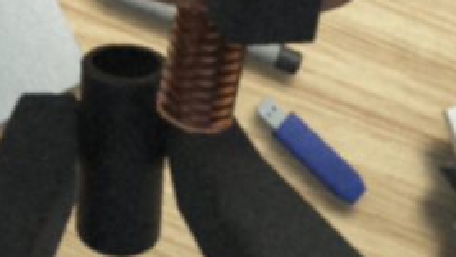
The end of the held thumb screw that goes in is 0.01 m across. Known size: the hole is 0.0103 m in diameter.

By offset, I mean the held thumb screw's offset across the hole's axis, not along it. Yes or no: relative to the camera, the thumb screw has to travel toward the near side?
No
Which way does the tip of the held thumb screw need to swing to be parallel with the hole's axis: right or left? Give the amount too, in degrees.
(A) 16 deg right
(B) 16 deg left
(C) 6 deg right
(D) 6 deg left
C
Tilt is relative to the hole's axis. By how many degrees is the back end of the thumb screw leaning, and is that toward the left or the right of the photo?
6°, toward the right.
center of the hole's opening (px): [126, 61]
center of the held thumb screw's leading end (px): [193, 113]
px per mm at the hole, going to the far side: 3.0
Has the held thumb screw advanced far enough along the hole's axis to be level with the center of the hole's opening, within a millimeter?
yes
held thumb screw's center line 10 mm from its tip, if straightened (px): [199, 42]
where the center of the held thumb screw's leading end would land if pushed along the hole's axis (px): [193, 118]
